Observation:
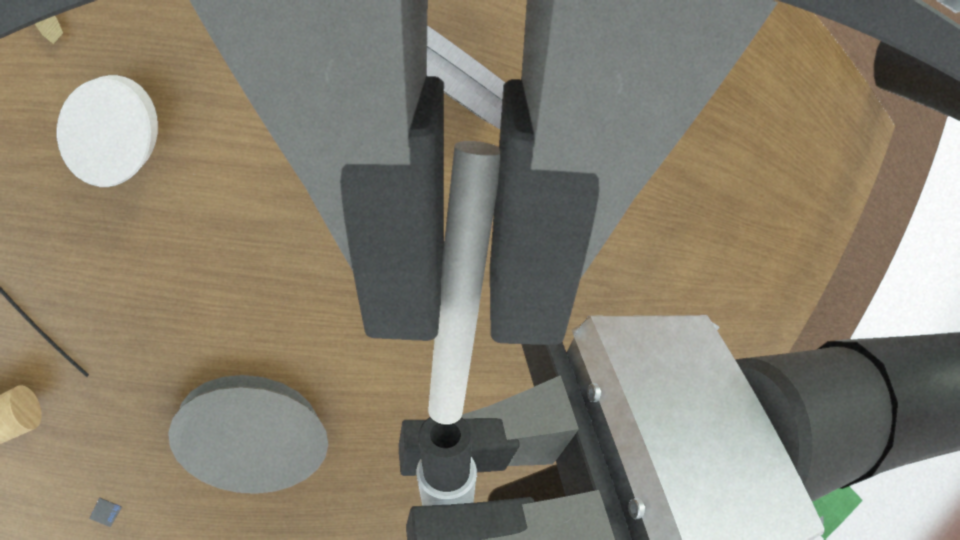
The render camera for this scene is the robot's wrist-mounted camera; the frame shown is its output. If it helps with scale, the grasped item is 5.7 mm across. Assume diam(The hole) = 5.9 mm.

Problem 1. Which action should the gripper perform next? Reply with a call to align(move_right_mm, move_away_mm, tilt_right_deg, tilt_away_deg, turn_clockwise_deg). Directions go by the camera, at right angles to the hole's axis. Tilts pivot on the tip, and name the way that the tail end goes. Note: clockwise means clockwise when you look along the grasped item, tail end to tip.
align(-0.1, 1.7, -5, -11, 0)
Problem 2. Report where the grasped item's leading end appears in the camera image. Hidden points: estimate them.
(445,411)
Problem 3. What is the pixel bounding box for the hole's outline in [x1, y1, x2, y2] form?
[430, 421, 460, 448]
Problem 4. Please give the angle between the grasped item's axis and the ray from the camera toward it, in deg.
41.3 degrees
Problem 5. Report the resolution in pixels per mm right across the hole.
5.2
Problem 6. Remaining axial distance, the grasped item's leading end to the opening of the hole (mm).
12 mm
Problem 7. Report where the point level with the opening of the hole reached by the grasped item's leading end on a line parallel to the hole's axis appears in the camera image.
(446,442)
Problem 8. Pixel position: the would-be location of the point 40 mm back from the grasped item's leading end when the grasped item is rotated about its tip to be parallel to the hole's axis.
(442,215)
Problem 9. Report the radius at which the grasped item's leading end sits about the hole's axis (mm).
2 mm
